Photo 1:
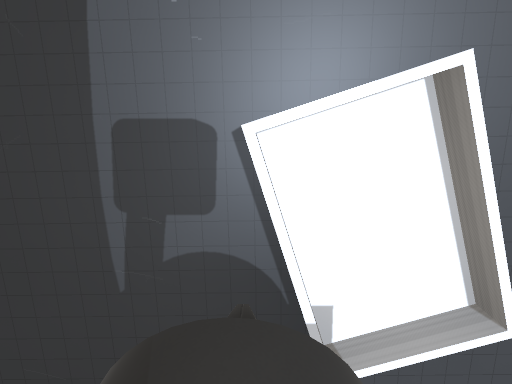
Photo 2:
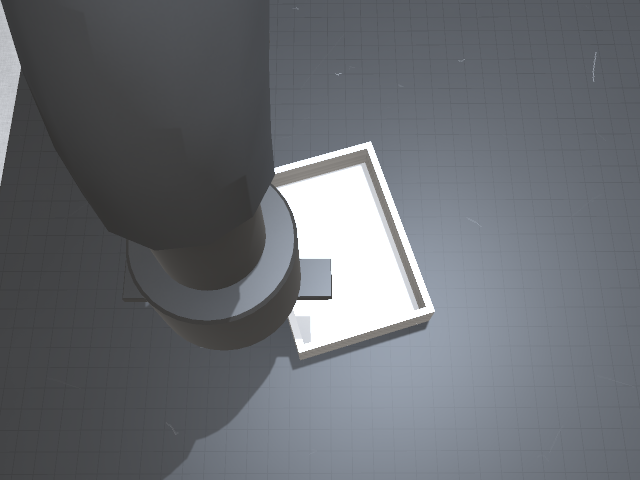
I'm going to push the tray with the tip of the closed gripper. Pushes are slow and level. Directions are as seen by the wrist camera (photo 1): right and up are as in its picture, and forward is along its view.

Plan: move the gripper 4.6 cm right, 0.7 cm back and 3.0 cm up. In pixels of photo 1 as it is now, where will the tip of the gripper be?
(349, 245)

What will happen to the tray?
It slides along with almost no turn.

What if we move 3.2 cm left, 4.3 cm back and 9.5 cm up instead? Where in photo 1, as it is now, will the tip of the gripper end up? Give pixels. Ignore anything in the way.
(136, 56)
